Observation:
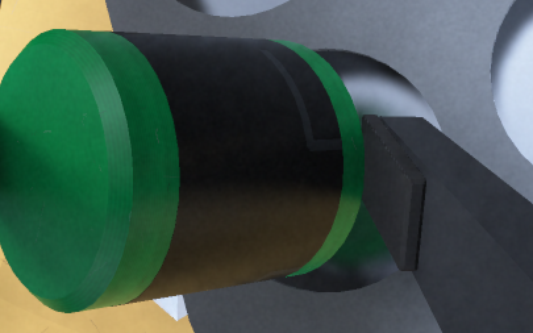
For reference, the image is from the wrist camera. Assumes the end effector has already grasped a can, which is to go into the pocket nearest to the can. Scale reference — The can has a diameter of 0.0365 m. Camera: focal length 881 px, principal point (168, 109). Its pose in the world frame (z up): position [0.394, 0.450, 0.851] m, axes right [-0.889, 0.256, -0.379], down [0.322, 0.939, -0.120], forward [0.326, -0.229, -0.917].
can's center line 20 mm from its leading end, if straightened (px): (246, 146)
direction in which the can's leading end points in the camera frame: [0.81, -0.01, 0.59]
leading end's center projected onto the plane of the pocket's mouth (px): (308, 163)
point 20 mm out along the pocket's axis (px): (291, 161)
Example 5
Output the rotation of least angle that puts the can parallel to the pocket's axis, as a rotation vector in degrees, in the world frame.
[-4, -32, 0]
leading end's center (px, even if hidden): (284, 157)
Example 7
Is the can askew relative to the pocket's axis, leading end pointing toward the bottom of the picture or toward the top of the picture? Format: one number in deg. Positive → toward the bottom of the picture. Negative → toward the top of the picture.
-5
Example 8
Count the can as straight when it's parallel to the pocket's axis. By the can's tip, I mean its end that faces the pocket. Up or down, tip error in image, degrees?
Up 5°
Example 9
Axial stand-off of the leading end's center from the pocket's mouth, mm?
Unclear when looking along the axis: probably 13 to 30 mm. A look from the side would settle it.
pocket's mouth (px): (320, 168)
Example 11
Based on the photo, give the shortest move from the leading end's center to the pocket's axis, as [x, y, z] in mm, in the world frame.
[-1.7, 1.4, 0.0]
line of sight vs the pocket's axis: 13°
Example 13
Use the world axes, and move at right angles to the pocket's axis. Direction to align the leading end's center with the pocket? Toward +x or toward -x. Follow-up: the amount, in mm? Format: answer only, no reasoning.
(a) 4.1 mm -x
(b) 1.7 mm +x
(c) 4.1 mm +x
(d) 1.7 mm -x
d
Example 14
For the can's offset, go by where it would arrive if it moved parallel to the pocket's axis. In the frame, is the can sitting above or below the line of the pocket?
Above
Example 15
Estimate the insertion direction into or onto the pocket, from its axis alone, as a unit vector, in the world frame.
[0.00, 0.00, -1.00]
